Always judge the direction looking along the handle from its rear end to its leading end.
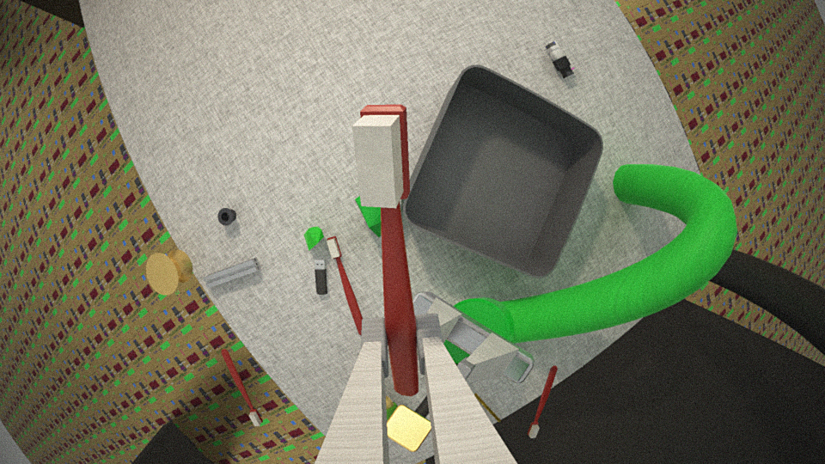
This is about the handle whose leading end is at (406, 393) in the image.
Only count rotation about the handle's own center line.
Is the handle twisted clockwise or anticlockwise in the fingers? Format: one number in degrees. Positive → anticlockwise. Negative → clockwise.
-15
